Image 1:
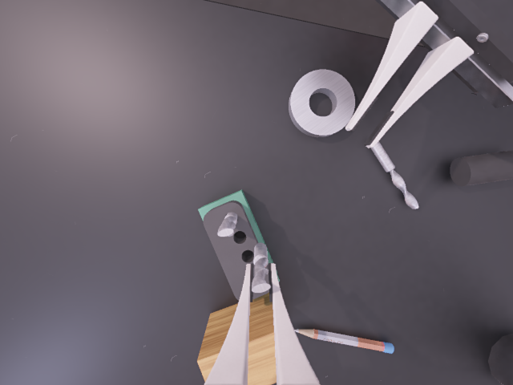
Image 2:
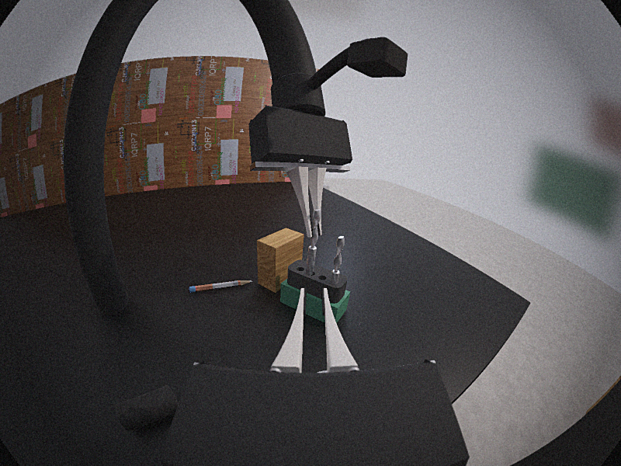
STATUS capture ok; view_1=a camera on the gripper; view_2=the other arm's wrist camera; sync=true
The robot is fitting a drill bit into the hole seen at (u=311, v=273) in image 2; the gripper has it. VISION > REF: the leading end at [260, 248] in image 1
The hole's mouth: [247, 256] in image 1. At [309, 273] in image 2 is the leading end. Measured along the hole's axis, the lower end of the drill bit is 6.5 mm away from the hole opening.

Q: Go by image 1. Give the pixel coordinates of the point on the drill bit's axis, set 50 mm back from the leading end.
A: [260, 270]
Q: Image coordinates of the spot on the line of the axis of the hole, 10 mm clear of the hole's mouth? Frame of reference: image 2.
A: [311, 266]
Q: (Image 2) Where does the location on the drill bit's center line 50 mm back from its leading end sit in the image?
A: [314, 233]
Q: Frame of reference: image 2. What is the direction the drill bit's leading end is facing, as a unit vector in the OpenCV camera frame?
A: [-0.11, 0.92, 0.36]
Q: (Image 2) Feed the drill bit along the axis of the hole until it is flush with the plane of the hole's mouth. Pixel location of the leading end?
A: [308, 278]
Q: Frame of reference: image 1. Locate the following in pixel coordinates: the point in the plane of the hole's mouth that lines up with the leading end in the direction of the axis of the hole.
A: [260, 246]
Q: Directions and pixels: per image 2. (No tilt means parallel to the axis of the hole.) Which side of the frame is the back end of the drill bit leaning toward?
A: Right
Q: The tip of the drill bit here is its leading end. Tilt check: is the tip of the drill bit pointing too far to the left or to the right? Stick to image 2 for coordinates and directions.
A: left
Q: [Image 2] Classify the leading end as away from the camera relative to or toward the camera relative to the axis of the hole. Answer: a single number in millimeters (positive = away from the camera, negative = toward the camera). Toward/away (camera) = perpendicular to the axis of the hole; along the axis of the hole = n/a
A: -12
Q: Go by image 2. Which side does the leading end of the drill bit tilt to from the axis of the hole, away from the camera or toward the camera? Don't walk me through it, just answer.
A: toward
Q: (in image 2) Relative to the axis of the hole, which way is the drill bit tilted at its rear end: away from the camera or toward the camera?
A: away
